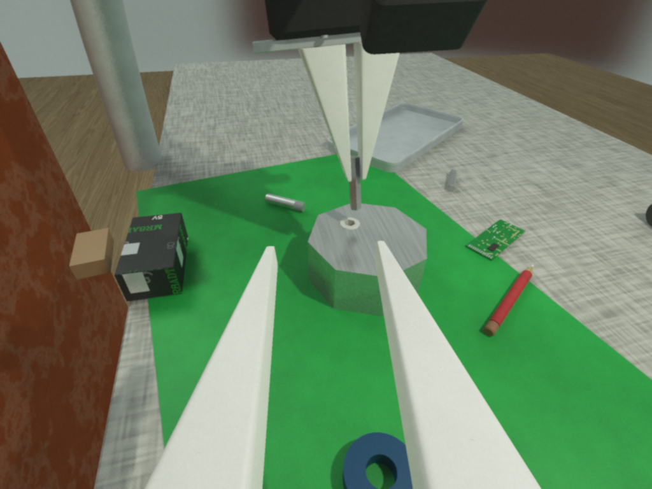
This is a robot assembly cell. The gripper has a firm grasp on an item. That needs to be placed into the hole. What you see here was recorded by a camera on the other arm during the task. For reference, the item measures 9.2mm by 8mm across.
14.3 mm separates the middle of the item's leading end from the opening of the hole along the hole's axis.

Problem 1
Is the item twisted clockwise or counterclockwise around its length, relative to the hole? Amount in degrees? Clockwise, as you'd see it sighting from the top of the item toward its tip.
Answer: Can't tell exactly from this view: probably between 26° clockwise and 10° counterclockwise. I'd look again from closer, or from another side.

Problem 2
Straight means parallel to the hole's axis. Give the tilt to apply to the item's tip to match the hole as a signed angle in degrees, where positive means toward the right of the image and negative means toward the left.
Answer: -6°

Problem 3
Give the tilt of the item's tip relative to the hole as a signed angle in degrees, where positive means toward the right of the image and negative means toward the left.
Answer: +6°

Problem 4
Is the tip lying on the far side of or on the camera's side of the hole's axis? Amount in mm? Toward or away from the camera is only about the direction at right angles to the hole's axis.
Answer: camera's side, 0.5 mm

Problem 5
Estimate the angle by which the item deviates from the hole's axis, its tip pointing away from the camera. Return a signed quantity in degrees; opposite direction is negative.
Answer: -14

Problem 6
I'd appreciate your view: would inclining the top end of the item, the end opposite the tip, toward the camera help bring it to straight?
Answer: Yes

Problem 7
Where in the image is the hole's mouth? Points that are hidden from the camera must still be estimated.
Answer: (349, 222)

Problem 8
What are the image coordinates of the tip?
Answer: (355, 208)

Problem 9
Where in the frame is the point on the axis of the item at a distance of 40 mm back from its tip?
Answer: (353, 158)

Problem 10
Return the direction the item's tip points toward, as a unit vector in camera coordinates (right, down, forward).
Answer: [0.07, 0.90, 0.42]

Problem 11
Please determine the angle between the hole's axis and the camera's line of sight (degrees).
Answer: 55°

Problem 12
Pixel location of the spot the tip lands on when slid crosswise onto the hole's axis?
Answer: (350, 208)

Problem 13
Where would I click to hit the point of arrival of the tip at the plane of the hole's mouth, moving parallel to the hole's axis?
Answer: (354, 223)

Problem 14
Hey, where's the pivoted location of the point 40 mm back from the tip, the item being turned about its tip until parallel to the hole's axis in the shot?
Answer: (359, 162)
